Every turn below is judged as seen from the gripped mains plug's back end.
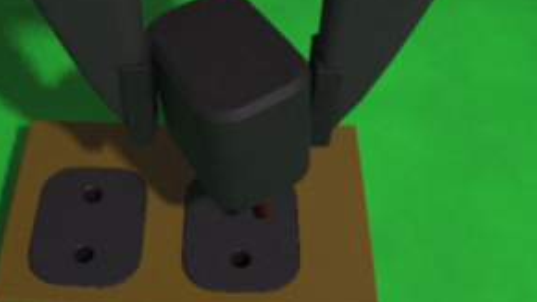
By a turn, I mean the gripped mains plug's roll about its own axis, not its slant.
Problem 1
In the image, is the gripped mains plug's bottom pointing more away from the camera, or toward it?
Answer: Away

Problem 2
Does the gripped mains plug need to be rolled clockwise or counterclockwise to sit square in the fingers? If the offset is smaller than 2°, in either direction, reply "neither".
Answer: Clockwise

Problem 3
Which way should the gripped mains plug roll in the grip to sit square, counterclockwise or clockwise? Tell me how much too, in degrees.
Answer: Clockwise, 30°
